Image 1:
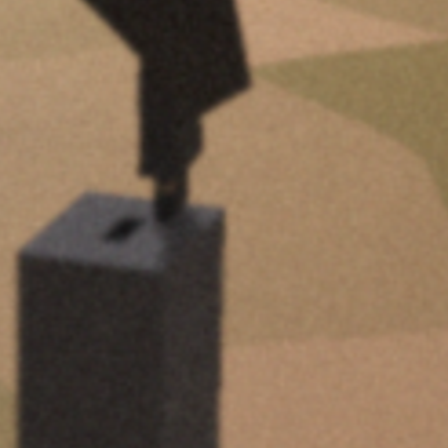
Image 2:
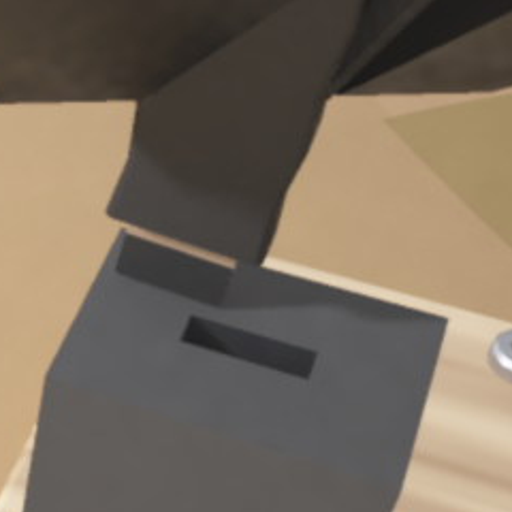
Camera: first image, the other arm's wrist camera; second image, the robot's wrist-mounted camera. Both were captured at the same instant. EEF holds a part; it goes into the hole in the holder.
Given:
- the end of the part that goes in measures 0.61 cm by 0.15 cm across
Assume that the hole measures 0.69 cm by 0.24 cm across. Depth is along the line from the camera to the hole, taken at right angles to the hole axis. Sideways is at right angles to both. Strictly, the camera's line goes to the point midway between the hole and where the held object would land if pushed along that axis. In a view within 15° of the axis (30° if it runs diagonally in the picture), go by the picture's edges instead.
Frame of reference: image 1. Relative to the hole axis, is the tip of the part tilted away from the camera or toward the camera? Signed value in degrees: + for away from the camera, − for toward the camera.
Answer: 4
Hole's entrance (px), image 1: [123, 229]
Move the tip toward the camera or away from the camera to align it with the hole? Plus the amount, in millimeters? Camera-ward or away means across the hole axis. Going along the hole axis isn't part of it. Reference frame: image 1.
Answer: Toward, 4 mm
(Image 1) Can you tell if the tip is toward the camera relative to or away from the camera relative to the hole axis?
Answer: Away
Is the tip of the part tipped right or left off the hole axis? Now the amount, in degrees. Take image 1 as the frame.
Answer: Right, 1 degree
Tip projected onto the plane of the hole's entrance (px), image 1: [171, 215]
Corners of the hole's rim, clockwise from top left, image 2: [191, 314], [318, 352], [308, 380], [179, 340]
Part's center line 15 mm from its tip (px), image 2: [241, 73]
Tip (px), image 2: [169, 282]
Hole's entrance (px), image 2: [248, 346]
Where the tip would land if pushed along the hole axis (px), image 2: [168, 286]
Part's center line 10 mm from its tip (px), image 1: [171, 111]
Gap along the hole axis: 0 mm
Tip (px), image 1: [171, 211]
